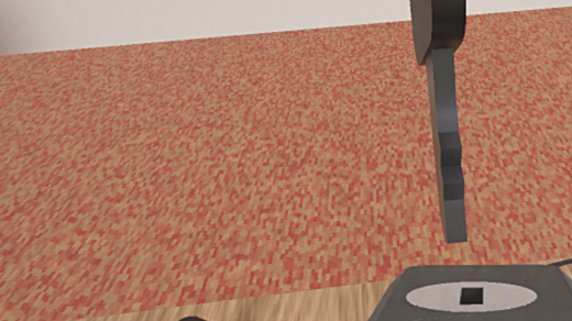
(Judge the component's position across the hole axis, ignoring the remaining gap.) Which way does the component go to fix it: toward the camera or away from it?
Toward the camera, 2.9 mm.
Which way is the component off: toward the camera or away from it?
Away from the camera, 2.9 mm.
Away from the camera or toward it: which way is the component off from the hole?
away
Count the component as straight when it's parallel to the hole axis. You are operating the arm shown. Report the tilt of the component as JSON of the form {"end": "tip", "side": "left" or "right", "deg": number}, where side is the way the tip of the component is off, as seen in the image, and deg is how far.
{"end": "tip", "side": "right", "deg": 5}
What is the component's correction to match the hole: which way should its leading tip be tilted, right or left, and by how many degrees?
Left, 5 degrees
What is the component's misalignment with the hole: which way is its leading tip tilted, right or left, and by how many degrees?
Right, 5 degrees
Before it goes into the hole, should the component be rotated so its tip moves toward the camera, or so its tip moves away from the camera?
It should be rotated so its tip moves away from the camera.
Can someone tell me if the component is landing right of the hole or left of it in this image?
It's landing left of it.
